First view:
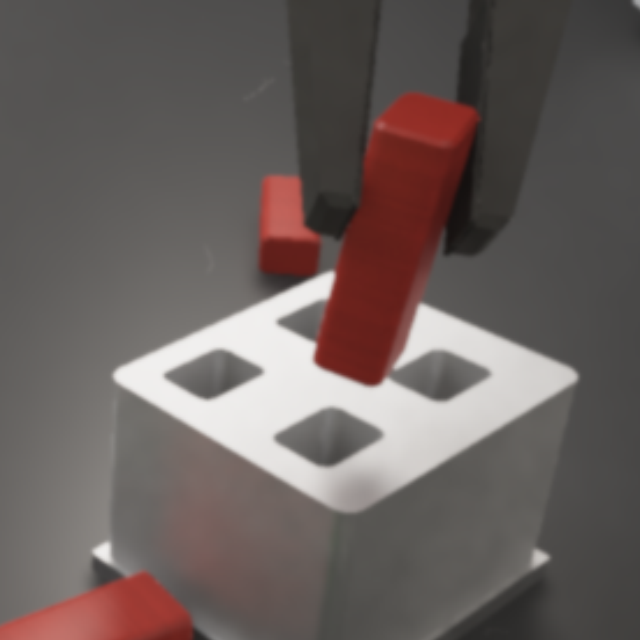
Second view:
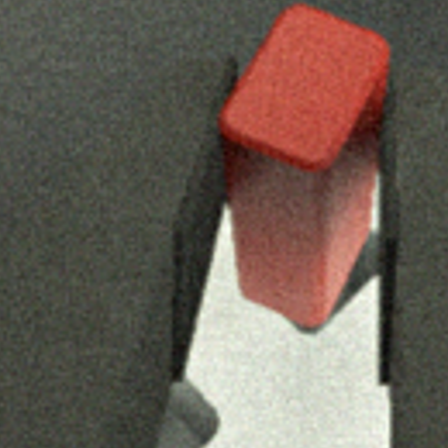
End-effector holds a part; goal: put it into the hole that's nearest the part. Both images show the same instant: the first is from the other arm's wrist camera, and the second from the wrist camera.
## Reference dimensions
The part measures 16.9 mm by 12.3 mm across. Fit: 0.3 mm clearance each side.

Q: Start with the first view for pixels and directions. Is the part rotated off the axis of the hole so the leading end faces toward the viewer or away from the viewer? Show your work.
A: If it were straight, the part would be seen about 60° from end-on
It's seen about 58° from end-on
Its tail end leans 60 - 58 = 2° toward the viewer, so its leading end points away from the viewer
=> Away

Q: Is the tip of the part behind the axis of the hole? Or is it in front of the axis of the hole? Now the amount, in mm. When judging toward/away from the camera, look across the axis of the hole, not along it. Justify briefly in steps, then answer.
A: The first view: leading end at [358, 357], hole at [328, 435]
The second view: leading end at [305, 254], hole at [322, 264]
Let g be the gap along the axis, d the offset away from the first view's camera, and s the offset to the right in the first view
s ≈ 3.0 mm
In the first view it looks 14.1 mm out along the axis: 0.83 g + 0.55 d = 14.1
In the second view it looks 0.4 mm out along the axis: 0.33 g - 0.94 d - 0.13 s = 0.4
Solving: g = 14.2 mm, d = 4.2 mm
=> Behind, 4.2 mm

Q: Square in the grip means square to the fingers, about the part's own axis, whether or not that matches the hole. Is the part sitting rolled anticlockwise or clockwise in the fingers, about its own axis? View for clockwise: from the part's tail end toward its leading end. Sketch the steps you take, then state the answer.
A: Across its leading end, its midline runs from [327, 346] to [388, 369]
Square in the fingers, that would run from [325, 352] to [390, 362]
So it's rolled about 23° clockwise
=> Clockwise

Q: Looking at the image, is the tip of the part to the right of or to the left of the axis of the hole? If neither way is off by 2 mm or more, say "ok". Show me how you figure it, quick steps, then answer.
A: Leading end at [358, 357], hole at [328, 435]
Gap along the axis ≈ 14.2 mm
Pushed straight in, it lands at [348, 425]
Its miss has a component of 17.9 px to the right
Scale that way ≈ 5.95 px/mm
Offset = 17.9 / 5.95 = 3.0 mm
=> Right

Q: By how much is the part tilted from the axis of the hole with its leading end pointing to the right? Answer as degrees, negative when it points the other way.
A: -7

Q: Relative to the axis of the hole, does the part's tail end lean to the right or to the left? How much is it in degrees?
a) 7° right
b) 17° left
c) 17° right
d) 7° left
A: a

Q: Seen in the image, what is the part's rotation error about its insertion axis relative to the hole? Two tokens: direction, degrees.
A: anticlockwise 20

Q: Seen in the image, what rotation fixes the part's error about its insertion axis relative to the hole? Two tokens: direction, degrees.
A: clockwise 20

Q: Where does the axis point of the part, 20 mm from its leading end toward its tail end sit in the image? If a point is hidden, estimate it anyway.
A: [387, 257]

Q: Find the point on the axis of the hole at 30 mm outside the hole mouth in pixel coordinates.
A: [349, 285]

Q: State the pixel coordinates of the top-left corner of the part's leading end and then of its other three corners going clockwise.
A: [342, 327], [402, 348], [374, 390], [311, 366]

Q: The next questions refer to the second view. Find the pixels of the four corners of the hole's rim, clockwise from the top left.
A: [243, 274], [334, 190], [398, 254], [308, 343]

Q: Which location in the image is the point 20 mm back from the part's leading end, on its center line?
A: [305, 188]

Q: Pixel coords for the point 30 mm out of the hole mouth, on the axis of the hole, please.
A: [351, 183]

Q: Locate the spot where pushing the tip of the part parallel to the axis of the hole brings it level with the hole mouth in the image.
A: [294, 288]
